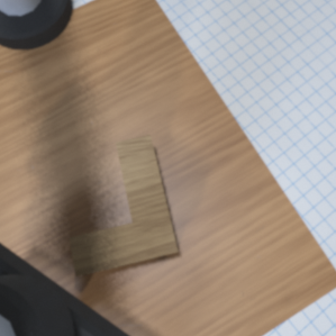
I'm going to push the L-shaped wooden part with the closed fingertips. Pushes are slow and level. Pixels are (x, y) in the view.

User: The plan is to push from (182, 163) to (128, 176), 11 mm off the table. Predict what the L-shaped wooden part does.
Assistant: It slides, and turns counterclockwise by about 30° (seen from above).
